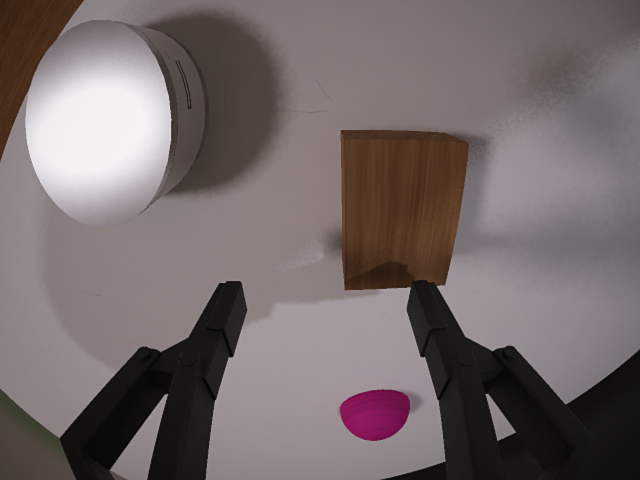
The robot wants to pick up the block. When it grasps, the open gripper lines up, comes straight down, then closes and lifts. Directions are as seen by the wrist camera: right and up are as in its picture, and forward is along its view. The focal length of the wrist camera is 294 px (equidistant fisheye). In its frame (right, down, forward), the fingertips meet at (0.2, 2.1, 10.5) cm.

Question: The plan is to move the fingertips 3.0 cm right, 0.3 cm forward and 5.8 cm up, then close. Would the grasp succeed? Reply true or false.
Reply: true
